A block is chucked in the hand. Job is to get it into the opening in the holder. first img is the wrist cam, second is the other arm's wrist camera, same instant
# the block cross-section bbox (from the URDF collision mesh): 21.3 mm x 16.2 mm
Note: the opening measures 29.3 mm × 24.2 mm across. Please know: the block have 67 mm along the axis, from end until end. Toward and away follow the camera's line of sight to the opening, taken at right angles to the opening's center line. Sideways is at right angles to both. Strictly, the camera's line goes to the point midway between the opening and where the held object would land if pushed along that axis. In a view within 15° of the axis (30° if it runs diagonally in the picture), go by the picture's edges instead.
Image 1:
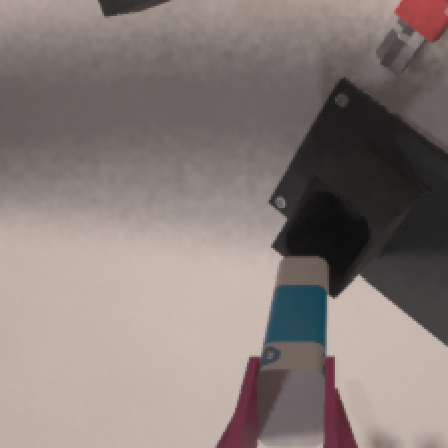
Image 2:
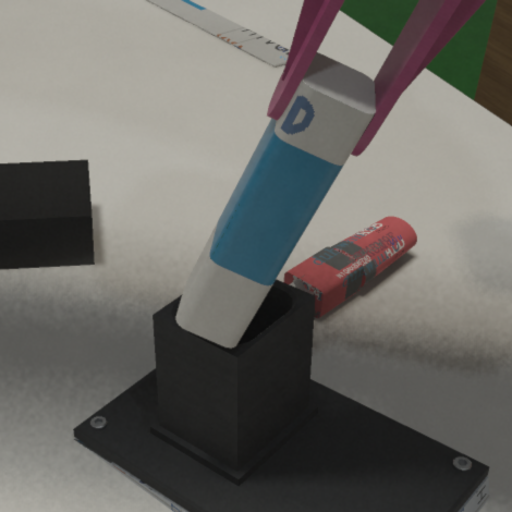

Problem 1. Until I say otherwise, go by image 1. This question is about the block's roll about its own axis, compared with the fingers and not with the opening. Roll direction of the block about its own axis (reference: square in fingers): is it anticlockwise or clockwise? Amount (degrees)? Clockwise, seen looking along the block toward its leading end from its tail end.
0°
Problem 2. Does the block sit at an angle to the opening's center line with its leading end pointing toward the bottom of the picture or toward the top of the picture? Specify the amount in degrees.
up, 16°
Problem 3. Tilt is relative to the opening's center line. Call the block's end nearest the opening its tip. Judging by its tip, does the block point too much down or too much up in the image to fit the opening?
up
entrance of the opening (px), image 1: x=325, y=238
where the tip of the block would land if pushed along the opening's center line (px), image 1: x=314, y=277
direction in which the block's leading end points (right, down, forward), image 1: [0.00, -0.31, 0.95]
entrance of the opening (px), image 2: x=234, y=305
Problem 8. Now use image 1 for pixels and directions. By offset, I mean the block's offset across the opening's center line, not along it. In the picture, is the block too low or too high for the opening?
It's too low in the picture.
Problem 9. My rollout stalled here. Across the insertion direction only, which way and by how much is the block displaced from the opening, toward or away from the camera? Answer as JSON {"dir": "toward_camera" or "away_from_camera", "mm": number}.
{"dir": "away_from_camera", "mm": 13.7}
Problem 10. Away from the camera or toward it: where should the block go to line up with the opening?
Toward it
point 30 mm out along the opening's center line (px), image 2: x=234, y=206
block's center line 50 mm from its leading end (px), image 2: x=302, y=147
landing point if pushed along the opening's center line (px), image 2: x=211, y=338
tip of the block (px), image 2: x=210, y=312
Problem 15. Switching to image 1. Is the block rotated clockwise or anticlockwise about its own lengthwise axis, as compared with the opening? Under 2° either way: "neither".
anticlockwise
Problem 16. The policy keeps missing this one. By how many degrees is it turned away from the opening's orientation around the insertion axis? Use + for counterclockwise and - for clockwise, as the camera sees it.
32°
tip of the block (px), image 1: x=303, y=287
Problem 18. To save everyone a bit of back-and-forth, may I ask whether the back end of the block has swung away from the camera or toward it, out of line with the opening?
Toward
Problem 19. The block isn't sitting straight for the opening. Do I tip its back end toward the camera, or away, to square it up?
Away
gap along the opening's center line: 8.3 mm
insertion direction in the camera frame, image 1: [0.41, -0.30, 0.86]
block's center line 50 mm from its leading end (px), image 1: x=295, y=370
